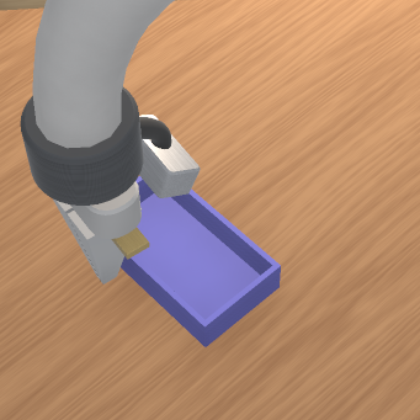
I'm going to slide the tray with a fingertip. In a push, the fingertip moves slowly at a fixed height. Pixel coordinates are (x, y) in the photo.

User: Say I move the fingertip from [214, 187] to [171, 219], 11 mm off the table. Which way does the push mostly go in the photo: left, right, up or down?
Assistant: left

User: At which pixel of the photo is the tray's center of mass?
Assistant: [181, 254]

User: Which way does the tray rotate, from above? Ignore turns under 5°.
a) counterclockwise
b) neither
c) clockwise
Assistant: a
